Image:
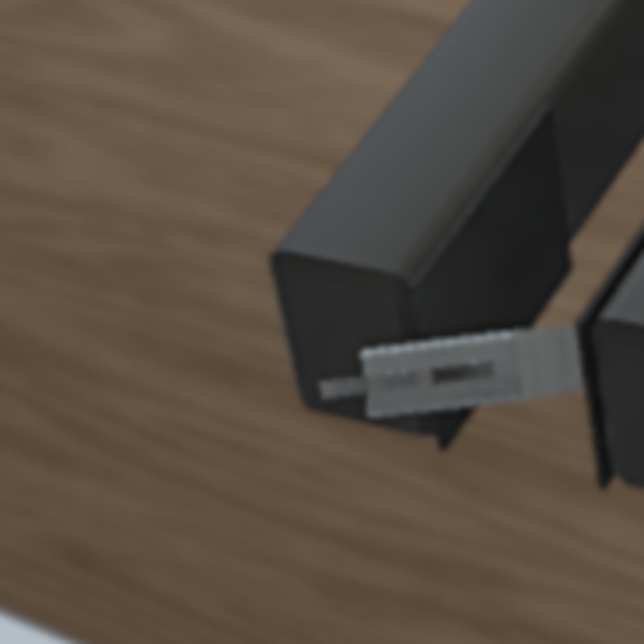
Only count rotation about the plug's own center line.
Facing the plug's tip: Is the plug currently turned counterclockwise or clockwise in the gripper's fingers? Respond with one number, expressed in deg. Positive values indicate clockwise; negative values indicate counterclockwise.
-18
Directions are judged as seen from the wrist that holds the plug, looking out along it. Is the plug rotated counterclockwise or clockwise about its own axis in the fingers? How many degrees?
18 degrees clockwise
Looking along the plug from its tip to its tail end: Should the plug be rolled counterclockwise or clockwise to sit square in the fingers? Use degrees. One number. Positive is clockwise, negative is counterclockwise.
18
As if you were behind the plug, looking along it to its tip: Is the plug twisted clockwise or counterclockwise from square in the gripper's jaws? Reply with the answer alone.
Clockwise
